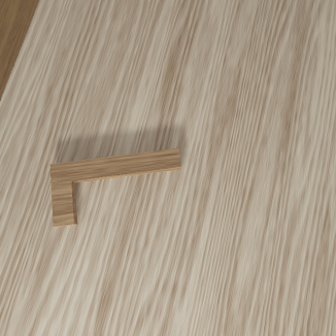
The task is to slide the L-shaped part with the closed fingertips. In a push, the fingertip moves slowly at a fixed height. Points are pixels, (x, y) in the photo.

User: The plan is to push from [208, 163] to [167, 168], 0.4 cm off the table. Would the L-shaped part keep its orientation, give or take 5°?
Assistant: Yes.

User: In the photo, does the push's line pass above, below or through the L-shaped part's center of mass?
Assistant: Through it
